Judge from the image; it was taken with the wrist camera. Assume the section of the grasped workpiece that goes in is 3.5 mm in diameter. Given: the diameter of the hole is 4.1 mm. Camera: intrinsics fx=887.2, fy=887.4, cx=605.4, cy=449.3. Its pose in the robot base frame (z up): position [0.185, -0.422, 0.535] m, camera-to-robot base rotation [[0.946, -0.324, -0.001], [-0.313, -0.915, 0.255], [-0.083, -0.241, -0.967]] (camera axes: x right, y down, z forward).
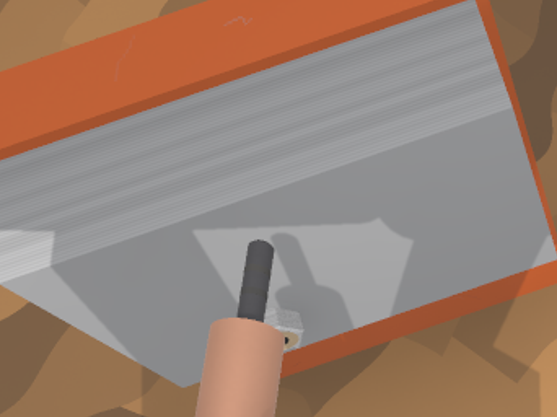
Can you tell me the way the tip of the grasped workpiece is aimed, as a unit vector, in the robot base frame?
[0.31, 0.95, -0.09]

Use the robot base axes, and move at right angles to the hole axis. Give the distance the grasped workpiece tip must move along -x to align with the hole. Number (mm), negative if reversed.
13

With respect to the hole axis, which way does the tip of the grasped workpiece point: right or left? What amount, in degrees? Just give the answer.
18.9° right

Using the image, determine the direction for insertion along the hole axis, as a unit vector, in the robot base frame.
[0.00, 1.00, 0.00]

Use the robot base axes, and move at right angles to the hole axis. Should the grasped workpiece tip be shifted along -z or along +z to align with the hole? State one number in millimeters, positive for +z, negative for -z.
-33

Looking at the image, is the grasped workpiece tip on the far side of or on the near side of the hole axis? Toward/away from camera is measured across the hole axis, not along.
Near side

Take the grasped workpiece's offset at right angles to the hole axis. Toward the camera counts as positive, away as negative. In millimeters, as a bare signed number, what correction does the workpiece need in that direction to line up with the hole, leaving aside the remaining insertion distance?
-35

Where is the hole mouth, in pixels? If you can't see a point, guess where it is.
[277, 341]

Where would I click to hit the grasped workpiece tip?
[261, 244]

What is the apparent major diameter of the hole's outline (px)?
24

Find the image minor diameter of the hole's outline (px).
11

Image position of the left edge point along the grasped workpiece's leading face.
[252, 243]

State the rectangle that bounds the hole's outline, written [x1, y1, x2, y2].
[264, 336, 289, 347]

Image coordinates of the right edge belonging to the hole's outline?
[289, 339]

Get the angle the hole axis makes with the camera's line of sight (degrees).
63.3

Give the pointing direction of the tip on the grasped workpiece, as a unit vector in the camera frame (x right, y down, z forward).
[0.01, -0.94, 0.33]

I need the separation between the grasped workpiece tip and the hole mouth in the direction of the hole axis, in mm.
3

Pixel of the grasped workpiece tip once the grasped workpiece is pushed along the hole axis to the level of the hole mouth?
[257, 229]
